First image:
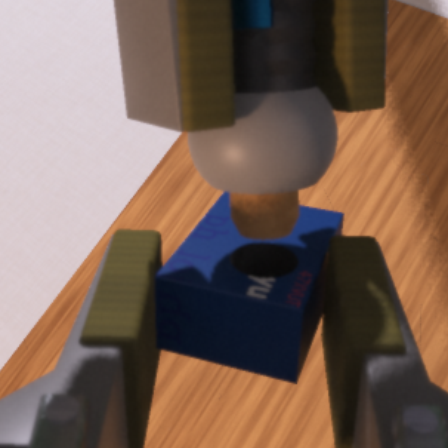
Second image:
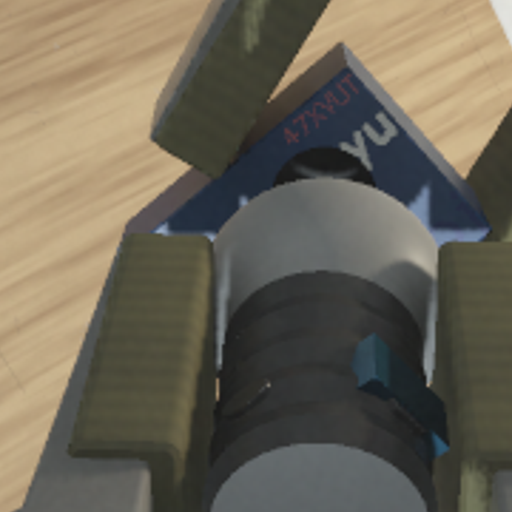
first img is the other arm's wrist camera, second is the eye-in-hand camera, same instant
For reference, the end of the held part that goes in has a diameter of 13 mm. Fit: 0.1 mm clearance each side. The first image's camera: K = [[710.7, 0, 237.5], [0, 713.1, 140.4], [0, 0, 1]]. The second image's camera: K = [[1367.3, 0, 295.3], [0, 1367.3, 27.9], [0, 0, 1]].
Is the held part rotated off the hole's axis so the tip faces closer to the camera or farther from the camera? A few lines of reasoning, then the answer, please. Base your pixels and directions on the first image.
If it were straight, the held part would be seen about 61° from end-on
It's seen about 73° from end-on
Its rear end leans 73 - 61 = 12° farther from the camera, so its tip points closer to the camera
Final answer: closer

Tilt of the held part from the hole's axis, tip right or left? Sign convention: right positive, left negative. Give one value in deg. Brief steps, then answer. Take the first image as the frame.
Tip at (265, 232)
30 mm back along its center line: (260, 73)
If it were straight, that would be at (274, 79)
The difference has a component of 14.9 px left
At about 5.62 px/mm, that's 14.9 / 5.62 = 2.7 mm
Its rear end leans asin(2.7 / 30) = 5° that way, so its tip points right
Final answer: 5

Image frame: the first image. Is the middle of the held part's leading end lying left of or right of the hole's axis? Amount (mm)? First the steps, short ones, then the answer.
Tip at (265, 232), hole at (264, 259)
Gap along the axis ≈ 5.9 mm
Pushed straight in, it lands at (263, 259)
Its miss has a component of 0.3 px left
Scale that way ≈ 5.2 px/mm
Offset = 0.3 / 5.2 = 0.1 mm
Final answer: left, 0.1 mm

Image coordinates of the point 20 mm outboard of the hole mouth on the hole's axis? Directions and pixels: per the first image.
(269, 164)

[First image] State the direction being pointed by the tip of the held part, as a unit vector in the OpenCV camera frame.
[0.04, 0.99, 0.16]

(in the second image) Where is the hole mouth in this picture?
(324, 197)

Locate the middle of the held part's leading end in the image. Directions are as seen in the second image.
(325, 213)

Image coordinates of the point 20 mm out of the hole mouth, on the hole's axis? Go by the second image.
(330, 254)

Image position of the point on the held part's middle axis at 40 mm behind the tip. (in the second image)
(321, 440)

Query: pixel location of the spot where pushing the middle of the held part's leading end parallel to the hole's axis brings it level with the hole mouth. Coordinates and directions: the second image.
(324, 198)

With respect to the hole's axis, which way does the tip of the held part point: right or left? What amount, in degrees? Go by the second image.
right, 4 degrees

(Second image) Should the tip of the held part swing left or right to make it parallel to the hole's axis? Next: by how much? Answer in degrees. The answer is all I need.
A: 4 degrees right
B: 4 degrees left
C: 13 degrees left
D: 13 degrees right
B
